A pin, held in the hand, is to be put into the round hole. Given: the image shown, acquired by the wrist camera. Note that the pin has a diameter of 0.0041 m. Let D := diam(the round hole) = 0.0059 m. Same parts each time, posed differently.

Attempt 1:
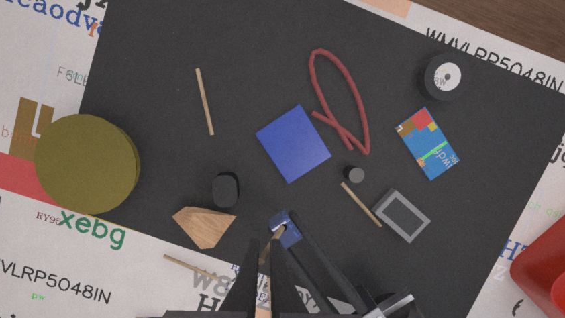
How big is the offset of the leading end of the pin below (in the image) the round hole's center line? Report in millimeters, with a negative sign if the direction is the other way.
-1.4
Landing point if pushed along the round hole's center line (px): x=281, y=225

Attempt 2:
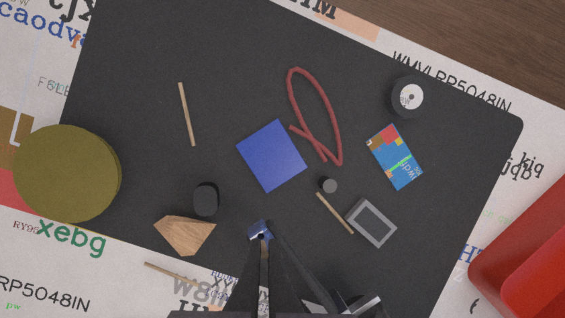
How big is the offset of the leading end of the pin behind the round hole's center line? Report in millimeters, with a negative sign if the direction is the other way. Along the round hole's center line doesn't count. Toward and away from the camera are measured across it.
-0.7
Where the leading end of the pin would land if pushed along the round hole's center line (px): x=261, y=235

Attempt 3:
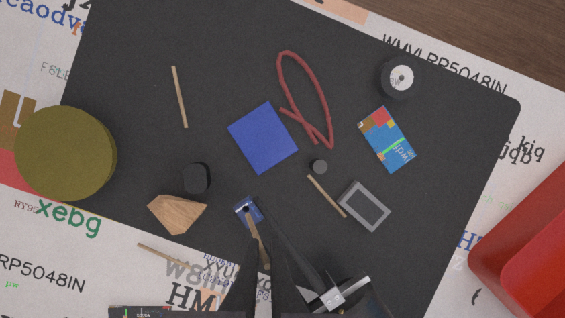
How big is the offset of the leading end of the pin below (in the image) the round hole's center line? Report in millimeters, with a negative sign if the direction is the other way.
1.2
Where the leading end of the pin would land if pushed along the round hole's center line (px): x=249, y=210

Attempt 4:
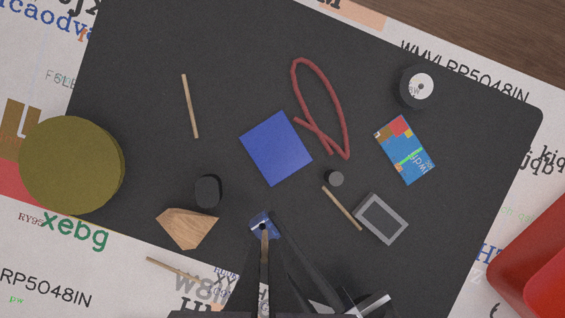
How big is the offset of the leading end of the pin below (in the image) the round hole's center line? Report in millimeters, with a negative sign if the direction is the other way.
1.9
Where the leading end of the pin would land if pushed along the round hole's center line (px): x=265, y=228

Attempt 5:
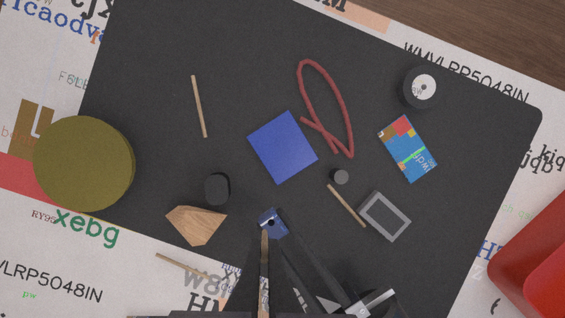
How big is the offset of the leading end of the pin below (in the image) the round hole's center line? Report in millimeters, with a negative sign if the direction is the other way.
3.2
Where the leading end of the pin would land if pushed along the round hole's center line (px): x=264, y=226

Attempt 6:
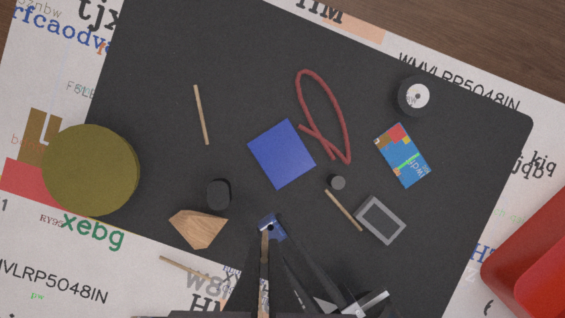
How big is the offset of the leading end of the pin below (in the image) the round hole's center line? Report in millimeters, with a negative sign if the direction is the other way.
-2.9
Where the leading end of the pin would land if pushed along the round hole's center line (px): x=265, y=224

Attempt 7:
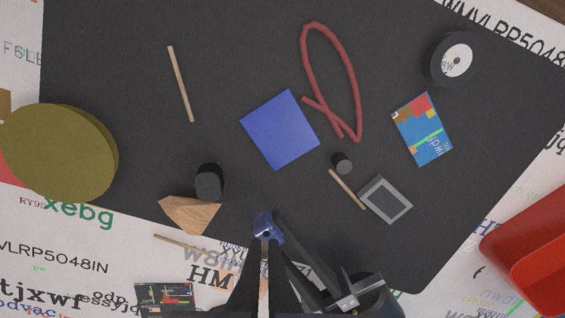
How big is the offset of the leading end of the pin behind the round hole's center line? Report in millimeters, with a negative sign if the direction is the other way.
1.2
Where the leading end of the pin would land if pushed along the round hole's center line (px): x=264, y=235
